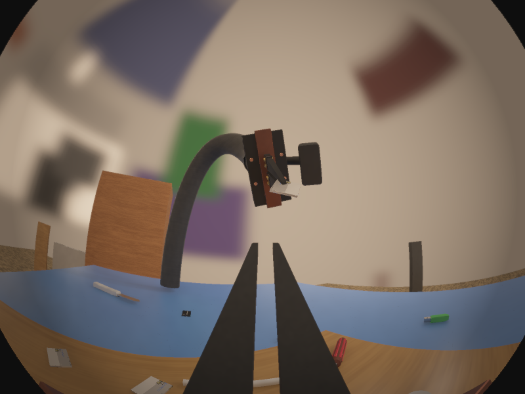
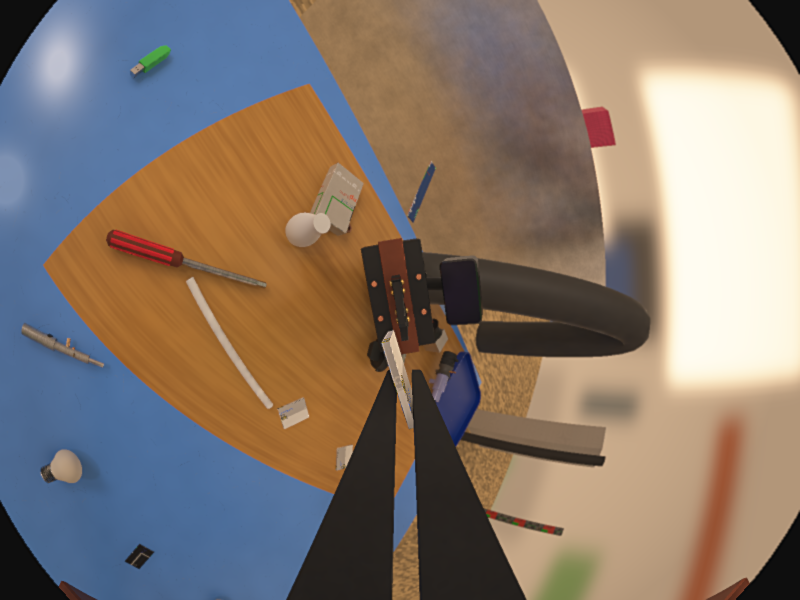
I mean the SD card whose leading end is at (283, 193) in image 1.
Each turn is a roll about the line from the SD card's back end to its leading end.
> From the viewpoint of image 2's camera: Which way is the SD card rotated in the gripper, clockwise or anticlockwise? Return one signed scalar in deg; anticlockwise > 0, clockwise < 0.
16

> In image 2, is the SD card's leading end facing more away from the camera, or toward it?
Away
